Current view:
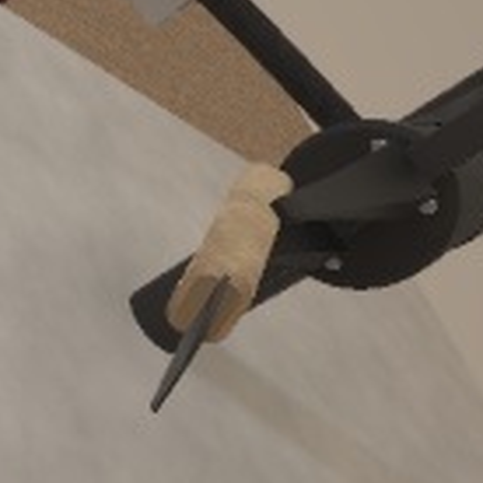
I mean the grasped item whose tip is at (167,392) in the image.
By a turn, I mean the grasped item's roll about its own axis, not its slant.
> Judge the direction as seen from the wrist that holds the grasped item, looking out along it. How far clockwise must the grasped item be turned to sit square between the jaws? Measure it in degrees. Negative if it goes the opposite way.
-23
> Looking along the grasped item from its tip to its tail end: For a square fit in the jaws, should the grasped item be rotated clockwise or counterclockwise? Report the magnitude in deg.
23° clockwise
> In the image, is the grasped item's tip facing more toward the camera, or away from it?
Toward
